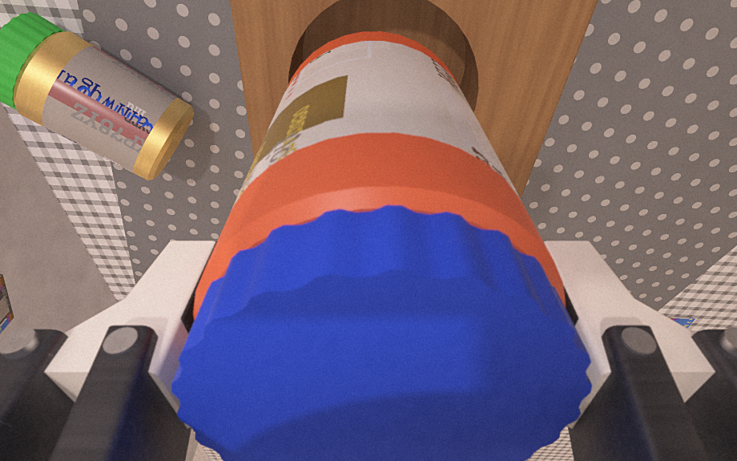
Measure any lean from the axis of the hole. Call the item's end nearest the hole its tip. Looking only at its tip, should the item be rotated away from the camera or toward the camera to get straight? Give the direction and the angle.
Toward the camera, 3.9°
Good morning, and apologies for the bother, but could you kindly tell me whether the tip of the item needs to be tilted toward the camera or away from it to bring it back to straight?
Toward
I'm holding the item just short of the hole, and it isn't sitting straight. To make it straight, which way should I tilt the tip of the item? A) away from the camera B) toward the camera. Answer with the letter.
B
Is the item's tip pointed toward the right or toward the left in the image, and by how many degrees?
Toward the left, 2.3°
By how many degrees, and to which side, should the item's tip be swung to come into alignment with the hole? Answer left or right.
2.3 degrees, right
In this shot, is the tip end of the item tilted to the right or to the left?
It's tilted to the left.
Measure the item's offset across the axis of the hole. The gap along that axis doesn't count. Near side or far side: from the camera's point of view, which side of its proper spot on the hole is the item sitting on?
Far side
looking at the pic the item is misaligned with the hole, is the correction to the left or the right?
to the right
